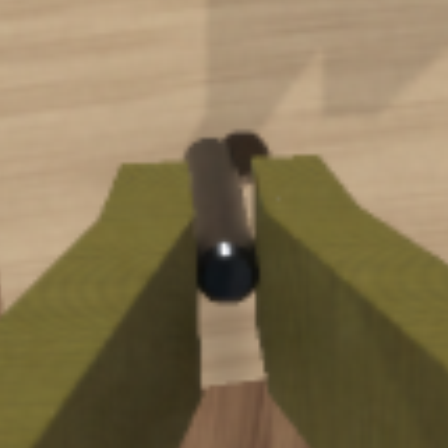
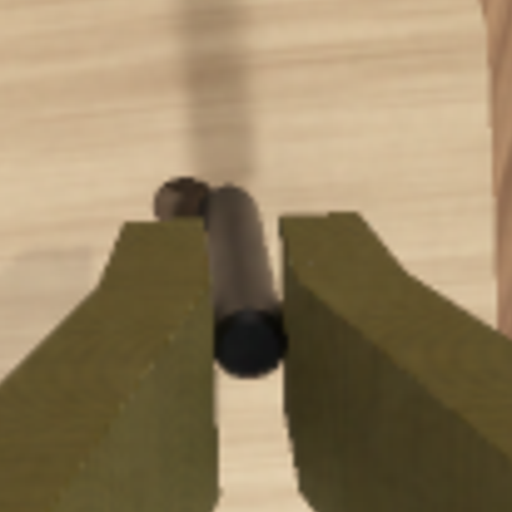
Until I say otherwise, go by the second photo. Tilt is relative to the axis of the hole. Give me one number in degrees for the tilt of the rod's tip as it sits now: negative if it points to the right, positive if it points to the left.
+2°
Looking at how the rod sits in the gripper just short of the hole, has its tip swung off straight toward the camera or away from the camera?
Its tip has swung 11° away from the camera.
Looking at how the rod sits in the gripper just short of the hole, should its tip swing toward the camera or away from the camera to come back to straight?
Its tip should swing 11° toward the camera.
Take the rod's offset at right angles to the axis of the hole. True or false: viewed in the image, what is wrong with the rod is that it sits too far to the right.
True
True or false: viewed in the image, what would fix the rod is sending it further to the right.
False
